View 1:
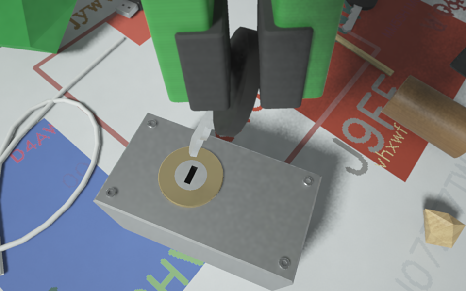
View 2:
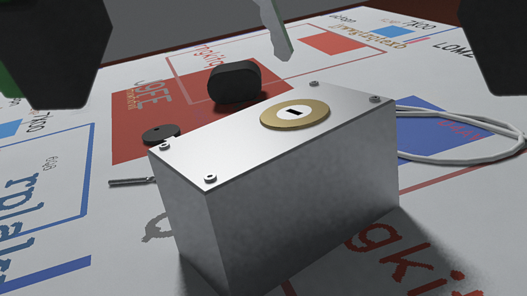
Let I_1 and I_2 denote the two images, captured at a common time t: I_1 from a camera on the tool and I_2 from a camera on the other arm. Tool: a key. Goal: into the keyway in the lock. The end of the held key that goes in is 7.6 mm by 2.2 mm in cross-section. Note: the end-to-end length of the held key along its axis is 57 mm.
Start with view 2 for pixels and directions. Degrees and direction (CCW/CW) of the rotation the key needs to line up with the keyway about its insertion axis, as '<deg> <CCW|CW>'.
21 CW

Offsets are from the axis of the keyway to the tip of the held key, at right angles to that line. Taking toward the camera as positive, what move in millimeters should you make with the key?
-2.1 mm

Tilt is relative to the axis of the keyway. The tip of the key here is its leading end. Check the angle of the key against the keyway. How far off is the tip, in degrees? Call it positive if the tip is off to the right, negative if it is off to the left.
+12°

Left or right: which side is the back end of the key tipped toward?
Left

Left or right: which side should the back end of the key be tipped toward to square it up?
Right

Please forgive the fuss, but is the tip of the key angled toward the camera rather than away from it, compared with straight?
No

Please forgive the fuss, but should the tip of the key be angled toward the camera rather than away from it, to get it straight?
Yes

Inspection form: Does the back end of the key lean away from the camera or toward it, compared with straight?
The back end leans 13° toward the camera.
